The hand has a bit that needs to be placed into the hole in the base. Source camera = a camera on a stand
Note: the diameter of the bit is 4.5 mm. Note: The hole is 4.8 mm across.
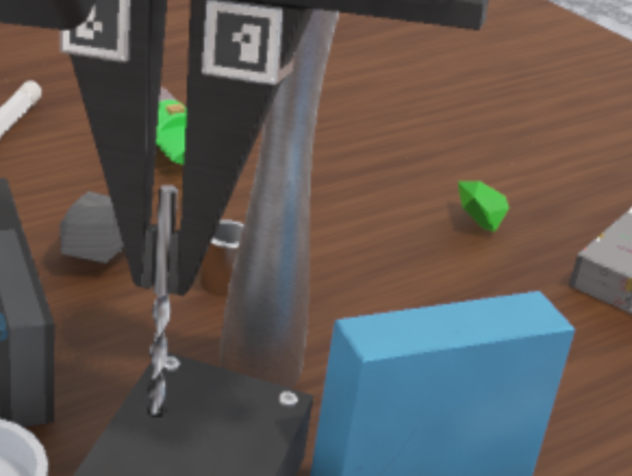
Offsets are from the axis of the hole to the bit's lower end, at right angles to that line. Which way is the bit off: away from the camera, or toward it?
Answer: toward
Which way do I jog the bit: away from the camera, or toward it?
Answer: away
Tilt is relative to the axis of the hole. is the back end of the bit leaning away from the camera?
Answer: yes
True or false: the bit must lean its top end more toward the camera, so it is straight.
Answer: True
